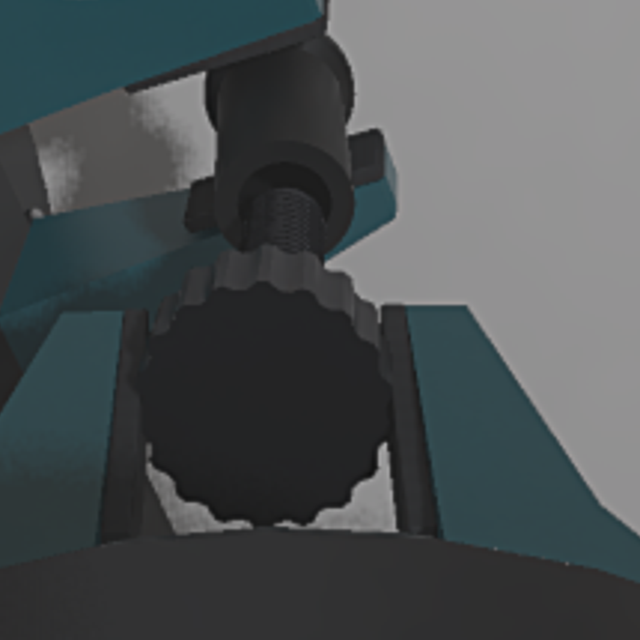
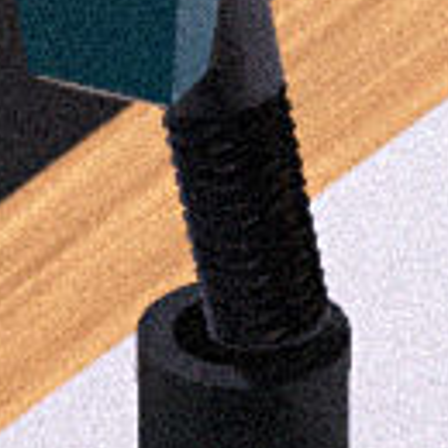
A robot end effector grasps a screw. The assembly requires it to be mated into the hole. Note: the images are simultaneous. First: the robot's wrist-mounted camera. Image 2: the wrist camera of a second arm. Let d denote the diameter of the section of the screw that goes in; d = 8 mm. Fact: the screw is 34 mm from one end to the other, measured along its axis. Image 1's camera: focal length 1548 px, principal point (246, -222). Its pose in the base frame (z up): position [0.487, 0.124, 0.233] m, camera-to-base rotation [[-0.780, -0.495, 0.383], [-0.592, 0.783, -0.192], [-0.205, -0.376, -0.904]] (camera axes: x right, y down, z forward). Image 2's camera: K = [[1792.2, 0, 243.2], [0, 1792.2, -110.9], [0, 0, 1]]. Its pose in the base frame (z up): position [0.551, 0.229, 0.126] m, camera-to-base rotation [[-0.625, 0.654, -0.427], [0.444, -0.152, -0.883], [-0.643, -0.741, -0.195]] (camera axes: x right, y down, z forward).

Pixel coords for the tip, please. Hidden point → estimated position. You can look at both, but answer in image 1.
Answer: (285, 225)
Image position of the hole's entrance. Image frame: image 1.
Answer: (284, 204)
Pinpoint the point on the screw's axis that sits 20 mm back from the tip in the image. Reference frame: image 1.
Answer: (273, 320)
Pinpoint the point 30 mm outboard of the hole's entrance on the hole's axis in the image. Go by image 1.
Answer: (294, 414)
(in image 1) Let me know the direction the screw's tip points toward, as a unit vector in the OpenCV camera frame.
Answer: [0.07, -0.10, 0.99]
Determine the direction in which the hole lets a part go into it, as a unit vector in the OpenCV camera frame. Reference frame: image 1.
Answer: [0.00, -0.27, 0.96]
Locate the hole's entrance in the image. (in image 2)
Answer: (243, 328)
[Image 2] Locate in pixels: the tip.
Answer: (270, 322)
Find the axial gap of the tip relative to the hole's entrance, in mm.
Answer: 0.8
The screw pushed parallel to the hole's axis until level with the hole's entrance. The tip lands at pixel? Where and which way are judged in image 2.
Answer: (270, 333)
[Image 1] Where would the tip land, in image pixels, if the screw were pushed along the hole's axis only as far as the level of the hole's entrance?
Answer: (284, 220)
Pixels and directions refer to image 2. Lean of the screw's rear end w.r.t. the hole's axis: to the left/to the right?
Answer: left
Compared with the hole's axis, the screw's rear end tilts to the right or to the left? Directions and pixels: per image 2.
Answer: left
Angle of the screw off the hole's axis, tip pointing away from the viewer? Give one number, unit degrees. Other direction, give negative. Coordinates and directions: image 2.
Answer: 1
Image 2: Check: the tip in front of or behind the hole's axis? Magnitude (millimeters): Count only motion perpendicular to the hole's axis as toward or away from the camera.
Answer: 0.6 mm in front
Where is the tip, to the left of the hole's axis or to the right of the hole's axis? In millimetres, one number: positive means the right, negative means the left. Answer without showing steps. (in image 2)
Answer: 1.7
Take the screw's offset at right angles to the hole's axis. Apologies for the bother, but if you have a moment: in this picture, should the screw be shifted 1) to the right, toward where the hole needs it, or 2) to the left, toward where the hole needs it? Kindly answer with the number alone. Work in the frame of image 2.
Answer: 2
